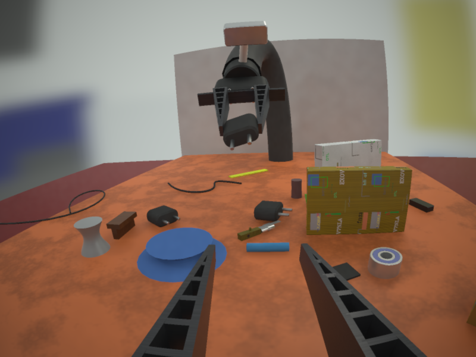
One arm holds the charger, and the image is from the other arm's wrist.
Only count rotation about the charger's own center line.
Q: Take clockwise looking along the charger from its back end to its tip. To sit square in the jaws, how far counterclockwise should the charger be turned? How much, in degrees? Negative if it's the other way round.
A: 16.7
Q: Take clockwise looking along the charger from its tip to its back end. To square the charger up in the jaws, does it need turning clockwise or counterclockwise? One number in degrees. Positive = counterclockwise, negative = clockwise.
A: -16.7
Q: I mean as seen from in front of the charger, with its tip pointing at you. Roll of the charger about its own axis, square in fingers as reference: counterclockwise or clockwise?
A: Counterclockwise
